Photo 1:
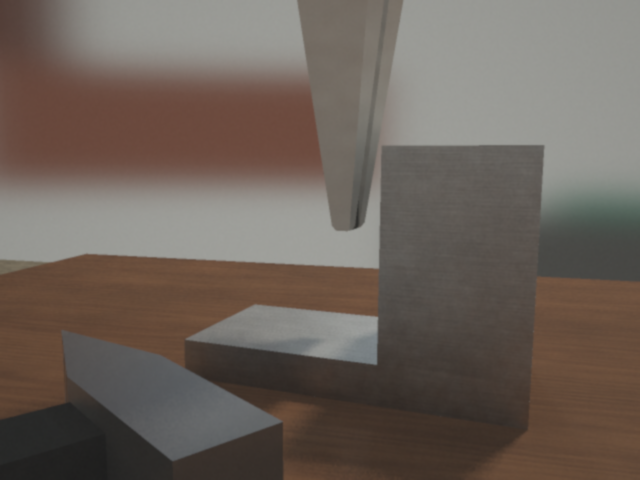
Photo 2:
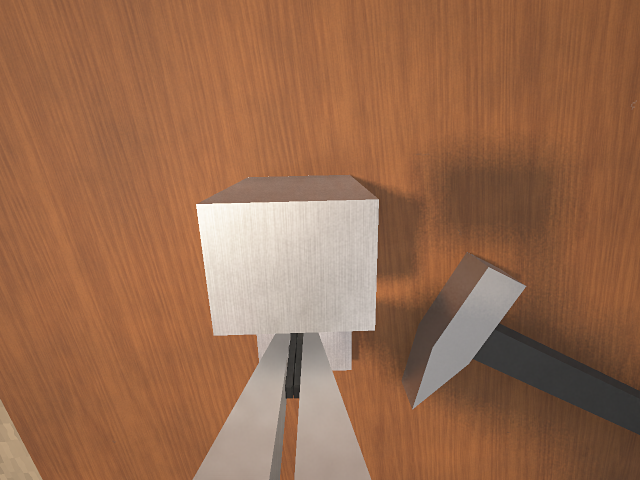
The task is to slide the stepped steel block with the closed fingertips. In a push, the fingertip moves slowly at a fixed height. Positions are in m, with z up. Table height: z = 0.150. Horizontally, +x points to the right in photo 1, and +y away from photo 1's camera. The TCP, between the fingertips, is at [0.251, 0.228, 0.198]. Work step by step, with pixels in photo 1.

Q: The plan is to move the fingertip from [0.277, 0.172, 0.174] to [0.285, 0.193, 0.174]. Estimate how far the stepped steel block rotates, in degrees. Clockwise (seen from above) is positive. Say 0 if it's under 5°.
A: Center of mass: [429, 287]
Path: [464, 356] to [474, 331]
Looking along the push, its line passes 0.016 m right of the center of mass.
Pushing on the right turns it counterclockwise.
Answer: -12
